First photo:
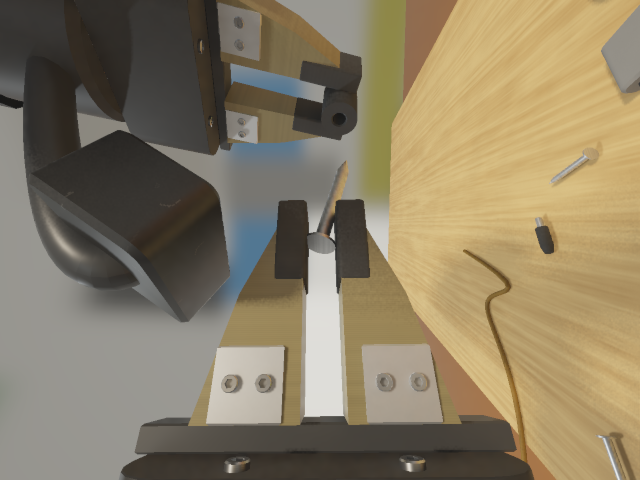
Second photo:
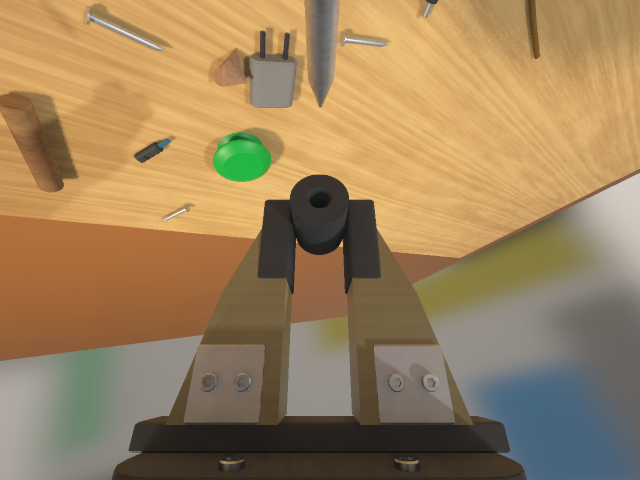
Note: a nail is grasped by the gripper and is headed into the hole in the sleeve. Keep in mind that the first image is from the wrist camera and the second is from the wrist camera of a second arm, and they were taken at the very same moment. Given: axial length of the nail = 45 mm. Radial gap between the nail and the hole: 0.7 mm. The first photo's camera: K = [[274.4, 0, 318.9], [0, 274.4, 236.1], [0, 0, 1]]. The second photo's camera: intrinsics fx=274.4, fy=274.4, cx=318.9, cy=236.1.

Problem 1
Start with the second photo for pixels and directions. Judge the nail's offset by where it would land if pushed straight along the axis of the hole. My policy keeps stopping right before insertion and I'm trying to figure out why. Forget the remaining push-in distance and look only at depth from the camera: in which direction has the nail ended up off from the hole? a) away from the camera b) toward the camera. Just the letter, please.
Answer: a
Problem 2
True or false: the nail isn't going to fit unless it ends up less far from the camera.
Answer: True
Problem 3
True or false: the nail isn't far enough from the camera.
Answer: False
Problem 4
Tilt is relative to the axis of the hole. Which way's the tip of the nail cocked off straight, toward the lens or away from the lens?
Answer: Away
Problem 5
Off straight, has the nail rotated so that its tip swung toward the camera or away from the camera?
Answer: Away from the camera
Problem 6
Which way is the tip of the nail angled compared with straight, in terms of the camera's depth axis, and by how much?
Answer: Away from the camera, 11°
